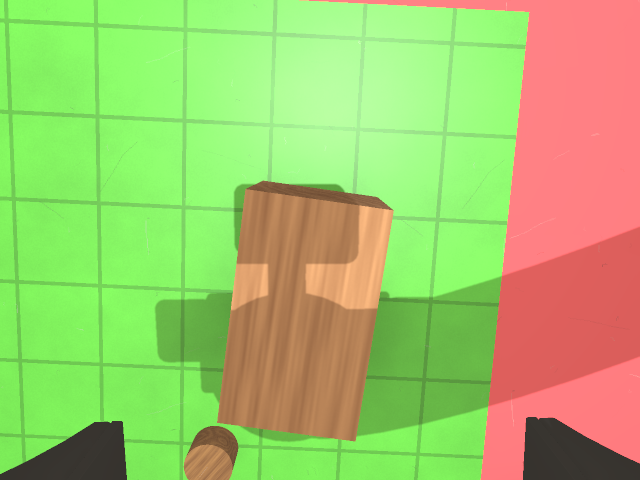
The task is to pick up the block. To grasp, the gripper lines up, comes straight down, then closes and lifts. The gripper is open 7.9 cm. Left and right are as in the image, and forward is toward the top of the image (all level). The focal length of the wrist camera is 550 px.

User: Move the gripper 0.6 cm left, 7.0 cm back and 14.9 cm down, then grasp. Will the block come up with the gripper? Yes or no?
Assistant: No
